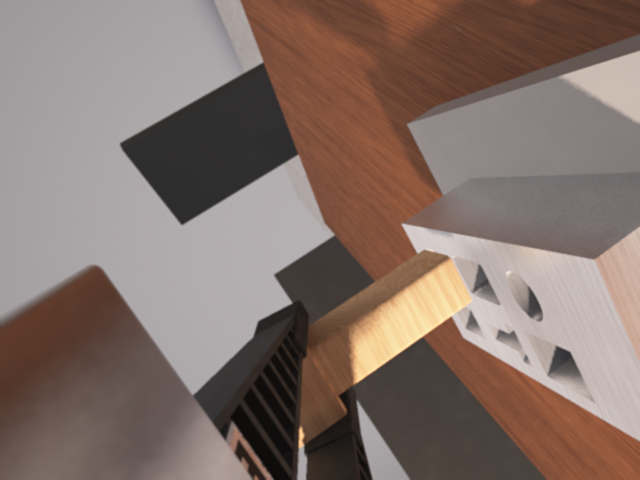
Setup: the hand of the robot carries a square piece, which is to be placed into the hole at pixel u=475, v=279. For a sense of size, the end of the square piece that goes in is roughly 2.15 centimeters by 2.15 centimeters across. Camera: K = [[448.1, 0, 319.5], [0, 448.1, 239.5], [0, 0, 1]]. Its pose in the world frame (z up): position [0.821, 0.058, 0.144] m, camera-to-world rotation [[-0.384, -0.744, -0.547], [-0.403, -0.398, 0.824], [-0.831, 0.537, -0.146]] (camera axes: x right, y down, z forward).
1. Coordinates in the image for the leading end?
(446, 274)
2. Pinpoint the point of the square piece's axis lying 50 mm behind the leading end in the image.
(343, 345)
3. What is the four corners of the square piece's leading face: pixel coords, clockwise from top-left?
(422, 248), (449, 255), (473, 303), (443, 291)
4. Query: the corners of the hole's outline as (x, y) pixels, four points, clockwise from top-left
(451, 255), (479, 263), (502, 306), (472, 294)
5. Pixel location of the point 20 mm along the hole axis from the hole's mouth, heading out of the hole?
(439, 305)
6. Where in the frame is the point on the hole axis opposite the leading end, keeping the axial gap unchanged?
(449, 298)
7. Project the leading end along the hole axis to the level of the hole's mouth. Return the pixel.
(475, 254)
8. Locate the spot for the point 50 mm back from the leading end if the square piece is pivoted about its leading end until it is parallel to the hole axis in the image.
(343, 346)
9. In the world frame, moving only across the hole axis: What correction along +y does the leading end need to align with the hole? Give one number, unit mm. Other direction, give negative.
4.8
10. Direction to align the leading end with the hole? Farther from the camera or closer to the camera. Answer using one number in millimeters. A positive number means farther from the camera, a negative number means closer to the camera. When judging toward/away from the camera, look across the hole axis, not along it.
16.4
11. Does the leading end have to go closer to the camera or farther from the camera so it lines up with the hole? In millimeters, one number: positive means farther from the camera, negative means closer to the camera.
16.4
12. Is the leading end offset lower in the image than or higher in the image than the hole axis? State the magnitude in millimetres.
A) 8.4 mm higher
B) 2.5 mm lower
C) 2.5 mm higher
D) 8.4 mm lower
A
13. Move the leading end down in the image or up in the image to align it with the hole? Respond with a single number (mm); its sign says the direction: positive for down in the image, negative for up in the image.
8.4
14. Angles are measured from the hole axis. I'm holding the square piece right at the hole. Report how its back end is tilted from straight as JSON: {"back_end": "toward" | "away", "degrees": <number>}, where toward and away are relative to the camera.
{"back_end": "toward", "degrees": 2}
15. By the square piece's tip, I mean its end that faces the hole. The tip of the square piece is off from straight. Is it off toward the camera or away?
away
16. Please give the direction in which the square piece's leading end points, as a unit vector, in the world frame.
[-0.03, 0.01, -1.00]
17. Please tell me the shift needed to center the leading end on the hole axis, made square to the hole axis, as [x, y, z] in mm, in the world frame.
[-17.8, 4.8, 0.0]
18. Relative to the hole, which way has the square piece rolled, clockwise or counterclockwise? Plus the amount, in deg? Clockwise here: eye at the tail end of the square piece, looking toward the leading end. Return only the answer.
0°
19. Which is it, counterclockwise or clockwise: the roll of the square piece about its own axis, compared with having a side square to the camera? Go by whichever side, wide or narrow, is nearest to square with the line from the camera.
Clockwise
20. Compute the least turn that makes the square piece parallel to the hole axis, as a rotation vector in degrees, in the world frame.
[-1, -1, 0]
